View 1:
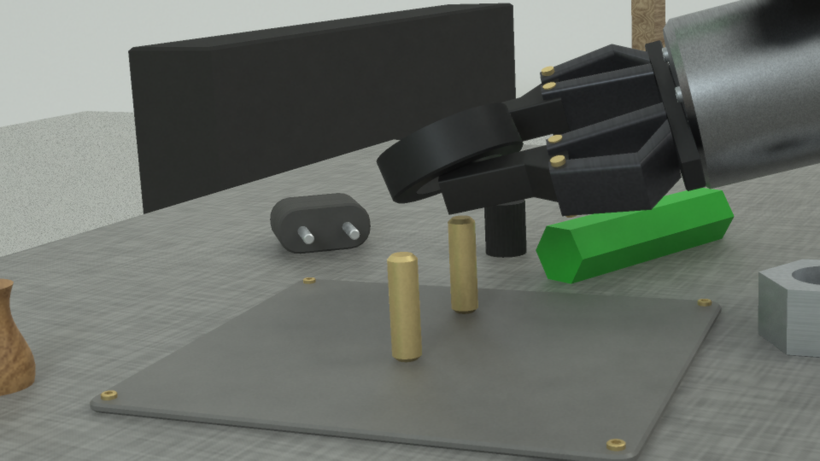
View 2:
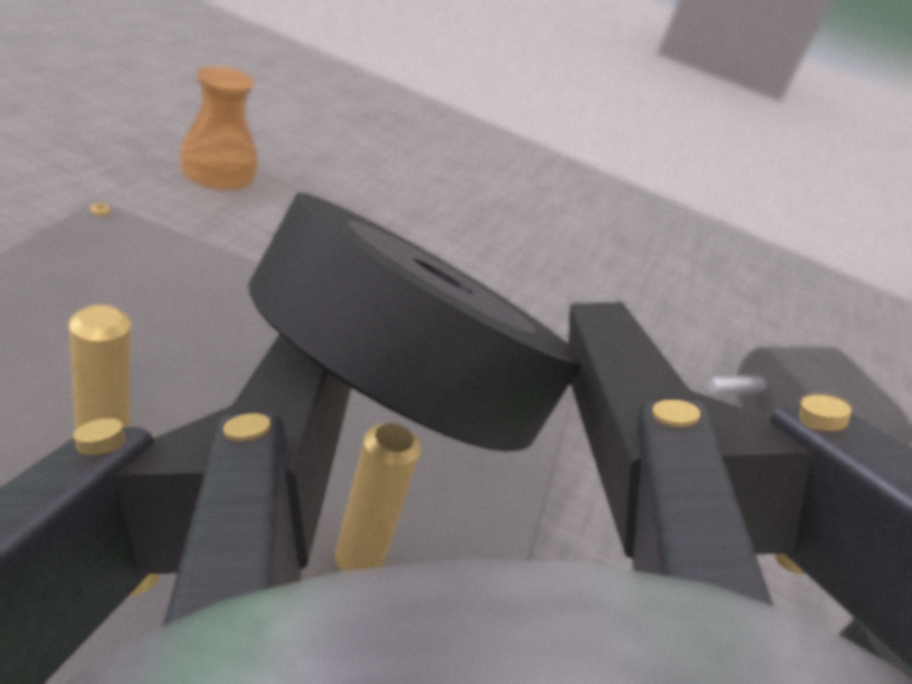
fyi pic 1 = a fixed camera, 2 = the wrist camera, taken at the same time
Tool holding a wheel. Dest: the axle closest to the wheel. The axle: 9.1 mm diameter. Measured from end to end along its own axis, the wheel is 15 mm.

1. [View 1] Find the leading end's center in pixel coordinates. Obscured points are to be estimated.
[459, 174]
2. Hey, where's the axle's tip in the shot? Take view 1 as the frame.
[461, 217]
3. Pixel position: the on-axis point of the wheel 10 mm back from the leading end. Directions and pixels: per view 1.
[447, 147]
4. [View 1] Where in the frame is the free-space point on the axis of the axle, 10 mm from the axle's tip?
[460, 188]
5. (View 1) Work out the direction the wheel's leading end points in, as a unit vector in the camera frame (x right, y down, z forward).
[0.39, 0.91, -0.13]
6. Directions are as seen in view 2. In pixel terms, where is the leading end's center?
[393, 361]
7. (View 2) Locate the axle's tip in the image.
[394, 437]
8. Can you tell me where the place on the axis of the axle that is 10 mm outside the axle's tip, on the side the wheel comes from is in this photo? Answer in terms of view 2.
[408, 391]
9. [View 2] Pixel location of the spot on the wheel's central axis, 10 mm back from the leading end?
[427, 303]
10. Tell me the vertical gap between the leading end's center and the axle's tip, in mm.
15
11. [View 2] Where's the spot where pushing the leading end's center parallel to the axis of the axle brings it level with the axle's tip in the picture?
[374, 433]
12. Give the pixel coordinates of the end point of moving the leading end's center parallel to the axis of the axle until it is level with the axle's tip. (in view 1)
[460, 219]
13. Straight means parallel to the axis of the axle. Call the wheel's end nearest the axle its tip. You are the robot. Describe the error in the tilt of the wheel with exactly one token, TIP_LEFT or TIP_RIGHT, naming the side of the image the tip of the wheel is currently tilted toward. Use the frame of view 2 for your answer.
TIP_LEFT
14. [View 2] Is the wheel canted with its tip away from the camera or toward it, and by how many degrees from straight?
Tip toward the camera, 25°
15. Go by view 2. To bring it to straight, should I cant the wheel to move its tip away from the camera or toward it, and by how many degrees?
Tip away from the camera, 25°
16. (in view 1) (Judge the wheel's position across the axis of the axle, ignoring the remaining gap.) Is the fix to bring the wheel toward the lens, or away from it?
Away from the lens, 3 mm.
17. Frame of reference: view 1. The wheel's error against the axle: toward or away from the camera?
Toward
